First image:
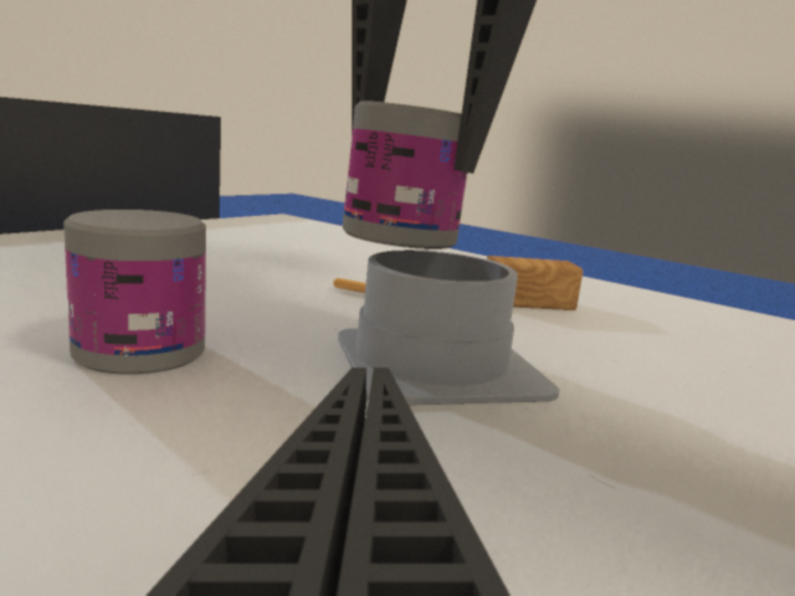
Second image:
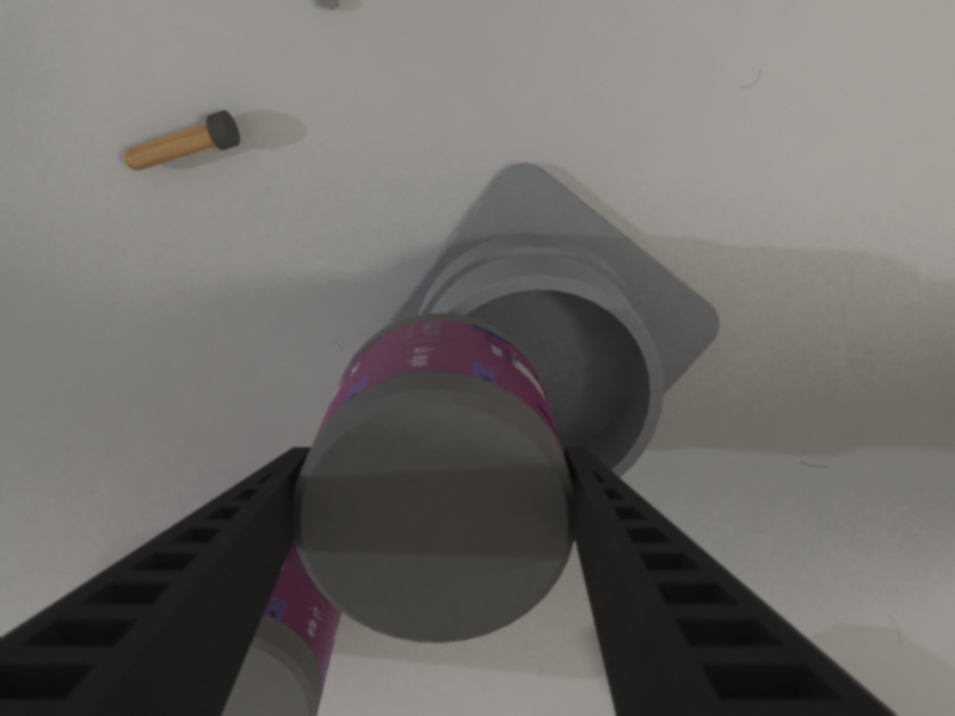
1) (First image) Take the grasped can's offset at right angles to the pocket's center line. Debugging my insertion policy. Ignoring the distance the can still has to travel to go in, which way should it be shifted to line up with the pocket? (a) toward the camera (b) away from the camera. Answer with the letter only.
a
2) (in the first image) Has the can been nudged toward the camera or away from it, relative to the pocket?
Away from it
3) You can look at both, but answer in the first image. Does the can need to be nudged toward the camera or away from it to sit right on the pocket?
Toward it
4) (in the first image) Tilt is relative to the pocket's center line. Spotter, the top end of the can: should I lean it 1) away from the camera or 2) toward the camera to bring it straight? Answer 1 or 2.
2
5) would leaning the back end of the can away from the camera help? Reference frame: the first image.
no
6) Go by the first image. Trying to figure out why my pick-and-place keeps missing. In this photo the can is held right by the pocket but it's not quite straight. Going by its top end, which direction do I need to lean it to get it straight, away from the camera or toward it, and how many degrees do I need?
Toward the camera, 1.5°
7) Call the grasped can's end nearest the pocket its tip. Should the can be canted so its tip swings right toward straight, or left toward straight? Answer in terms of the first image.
Right
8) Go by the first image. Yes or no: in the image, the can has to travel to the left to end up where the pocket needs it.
No
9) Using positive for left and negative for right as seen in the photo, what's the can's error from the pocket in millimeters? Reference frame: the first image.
+21.5 mm
